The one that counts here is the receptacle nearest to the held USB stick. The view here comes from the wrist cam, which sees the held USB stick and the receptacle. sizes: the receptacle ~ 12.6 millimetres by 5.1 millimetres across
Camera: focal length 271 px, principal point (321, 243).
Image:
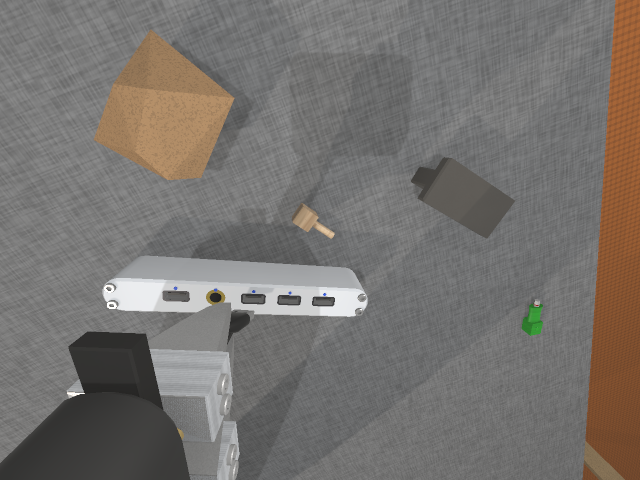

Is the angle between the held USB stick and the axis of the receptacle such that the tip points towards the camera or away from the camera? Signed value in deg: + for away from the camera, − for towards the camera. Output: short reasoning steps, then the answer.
Tip at (244, 313)
10 mm back along its center line: (237, 317)
If it were straight, that would be at (242, 324)
The difference has a component of 5.1 px towards the camera
At about 1.52 px/mm, that's 5.1 / 1.52 = 3.4 mm
Its rear end leans asin(3.4 / 10) = 20° that way, so its tip points away from the camera
So: 20
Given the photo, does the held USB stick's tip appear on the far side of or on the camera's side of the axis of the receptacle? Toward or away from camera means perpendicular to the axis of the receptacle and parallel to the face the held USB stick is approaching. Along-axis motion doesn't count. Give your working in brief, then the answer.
Tip at (244, 313), receptacle at (253, 298)
Gap along the axis ≈ 9.4 mm
Pushed straight in, it lands at (246, 304)
Its miss has a component of 6.6 px away from the camera
Scale that way ≈ 1.39 px/mm
Offset = 6.6 / 1.39 = 4.7 mm
So: far side
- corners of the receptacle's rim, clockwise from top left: (242, 294), (264, 295), (263, 302), (242, 302)
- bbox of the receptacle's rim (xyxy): [242, 294, 264, 302]
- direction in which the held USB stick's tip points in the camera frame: [0.09, 0.04, 1.00]
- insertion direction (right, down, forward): [-0.14, -0.36, 0.92]
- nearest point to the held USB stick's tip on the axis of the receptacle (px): (251, 307)
